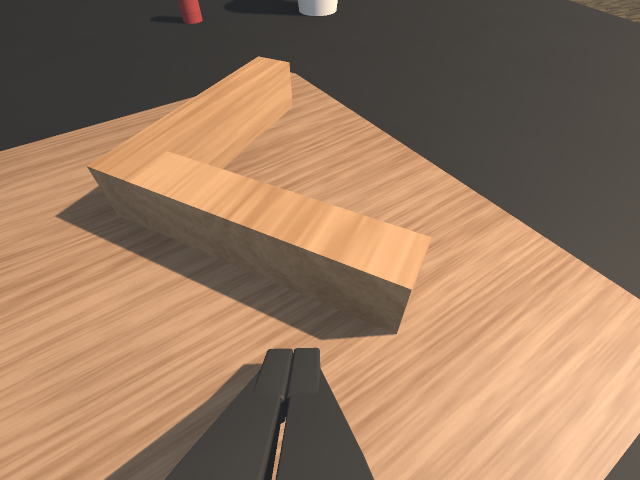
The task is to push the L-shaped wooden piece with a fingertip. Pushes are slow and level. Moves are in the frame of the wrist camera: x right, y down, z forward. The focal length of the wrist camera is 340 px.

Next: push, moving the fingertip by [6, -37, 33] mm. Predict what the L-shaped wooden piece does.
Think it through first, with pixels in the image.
The push goes from [293, 358] to [311, 253].
In the image, it goes mostly up.
The center of mass is at [236, 169]. Projected to the push's height, it's at [239, 181].
The push's line passes right of the center of mass.
Pushing up, right of the center of mass, turns it counterclockwise.
Answer: It slides, and turns counterclockwise by about 10° (seen from above).
